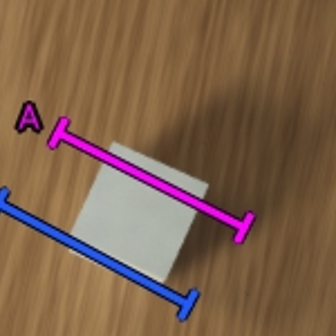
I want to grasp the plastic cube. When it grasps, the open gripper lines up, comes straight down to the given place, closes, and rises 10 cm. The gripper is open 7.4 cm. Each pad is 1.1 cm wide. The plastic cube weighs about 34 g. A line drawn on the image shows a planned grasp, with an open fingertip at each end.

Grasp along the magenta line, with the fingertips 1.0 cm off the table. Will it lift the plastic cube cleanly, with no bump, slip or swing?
Yes.
